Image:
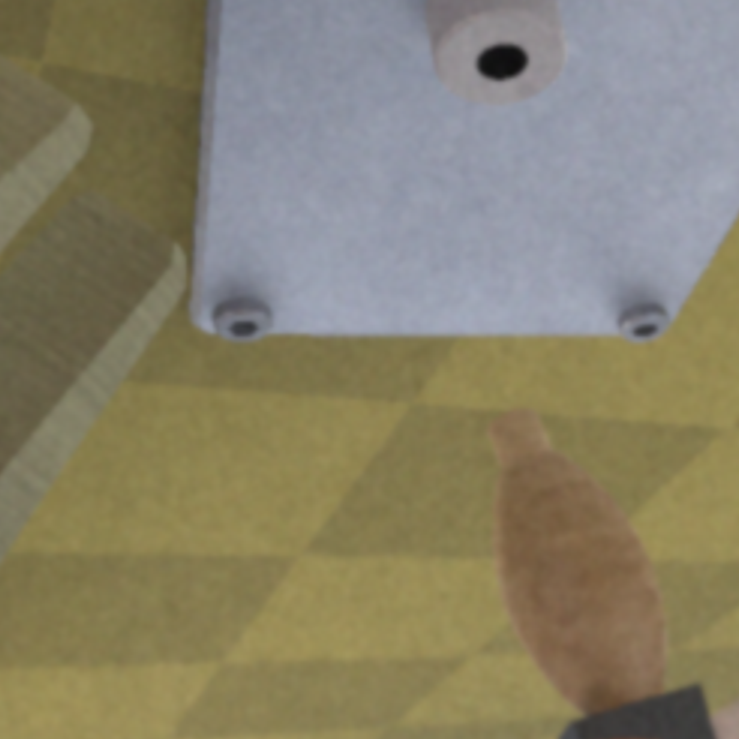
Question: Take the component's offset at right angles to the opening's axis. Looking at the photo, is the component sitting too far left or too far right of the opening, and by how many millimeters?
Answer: Too far left, 5.2 mm

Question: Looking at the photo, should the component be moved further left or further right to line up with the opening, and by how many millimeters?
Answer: Further right, 5.2 mm

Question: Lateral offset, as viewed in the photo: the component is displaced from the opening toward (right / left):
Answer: Left

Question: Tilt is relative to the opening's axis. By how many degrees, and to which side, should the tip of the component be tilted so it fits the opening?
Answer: 10° to the right

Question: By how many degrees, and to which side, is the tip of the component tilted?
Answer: 10° to the left

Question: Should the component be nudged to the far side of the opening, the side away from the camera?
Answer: No

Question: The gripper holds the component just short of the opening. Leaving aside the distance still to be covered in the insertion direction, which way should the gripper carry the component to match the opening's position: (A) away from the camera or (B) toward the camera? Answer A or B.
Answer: B
